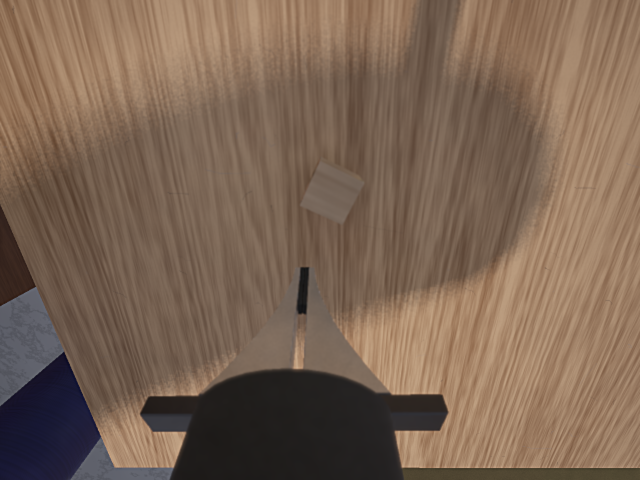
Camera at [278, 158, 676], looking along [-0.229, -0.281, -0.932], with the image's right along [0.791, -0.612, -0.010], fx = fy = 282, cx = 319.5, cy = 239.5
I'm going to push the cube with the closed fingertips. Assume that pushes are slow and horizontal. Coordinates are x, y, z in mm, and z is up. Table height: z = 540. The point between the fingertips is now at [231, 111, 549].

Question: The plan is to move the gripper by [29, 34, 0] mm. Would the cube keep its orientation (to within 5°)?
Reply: No
